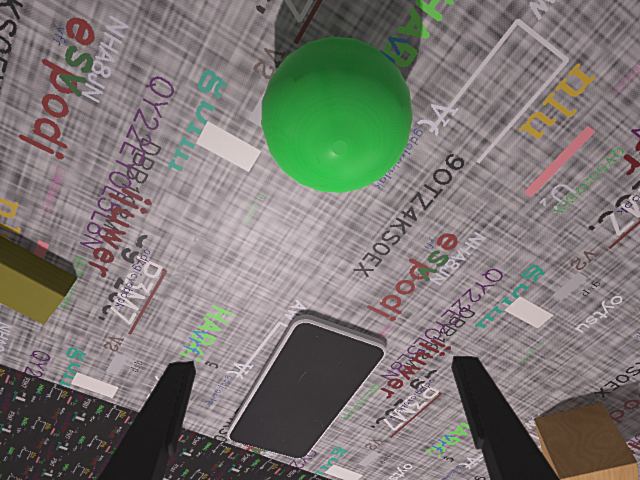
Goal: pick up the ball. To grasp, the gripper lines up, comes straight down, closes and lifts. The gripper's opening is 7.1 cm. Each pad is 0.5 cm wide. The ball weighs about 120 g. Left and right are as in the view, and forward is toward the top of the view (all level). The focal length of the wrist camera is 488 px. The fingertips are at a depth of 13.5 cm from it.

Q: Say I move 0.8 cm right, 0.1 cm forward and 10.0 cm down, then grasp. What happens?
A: The fingers miss it, and close on air.
